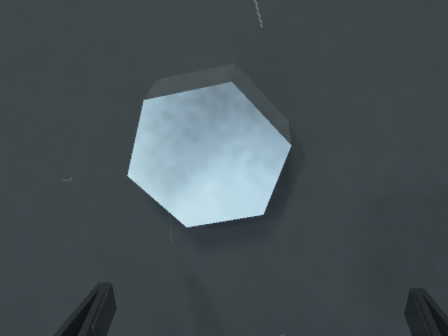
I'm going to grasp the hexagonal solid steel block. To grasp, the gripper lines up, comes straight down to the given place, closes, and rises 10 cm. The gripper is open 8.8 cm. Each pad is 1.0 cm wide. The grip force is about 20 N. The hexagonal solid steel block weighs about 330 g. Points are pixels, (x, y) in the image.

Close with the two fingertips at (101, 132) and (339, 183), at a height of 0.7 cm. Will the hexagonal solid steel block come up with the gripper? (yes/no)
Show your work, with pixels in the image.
Way in: clear.
The fingers overlap it by 1.3 cm from their tips.
Width at the pads: 4.8 cm
Once gripped, the pads press on it head-on.
Weight: about 330 g
Center of mass: (210, 147), 0.5 cm horizontally from the middle of where it's gripped
The pads can hold that.
Answer: yes
